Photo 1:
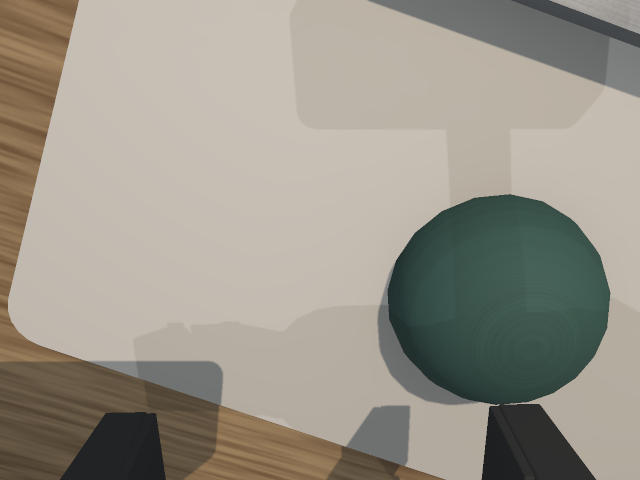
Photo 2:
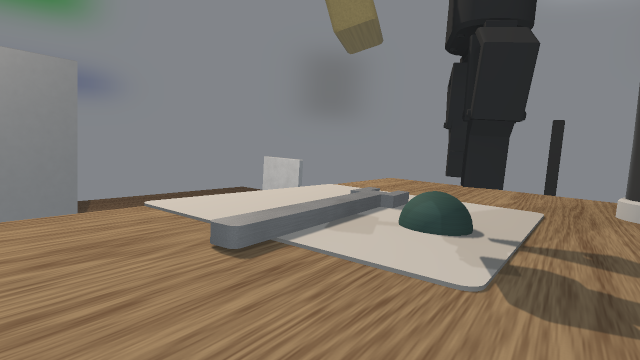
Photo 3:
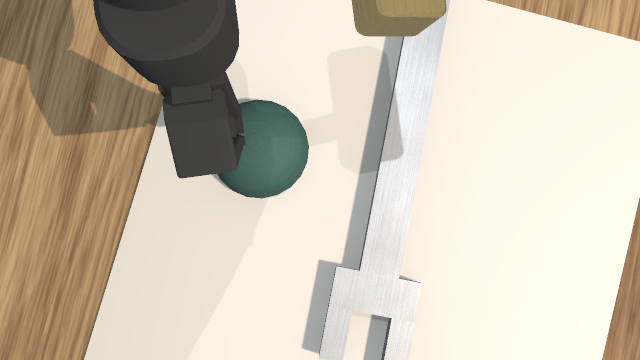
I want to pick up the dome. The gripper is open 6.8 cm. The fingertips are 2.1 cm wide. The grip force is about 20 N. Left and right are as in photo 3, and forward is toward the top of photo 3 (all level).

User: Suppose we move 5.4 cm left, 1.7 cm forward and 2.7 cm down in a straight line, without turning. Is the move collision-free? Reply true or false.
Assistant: true
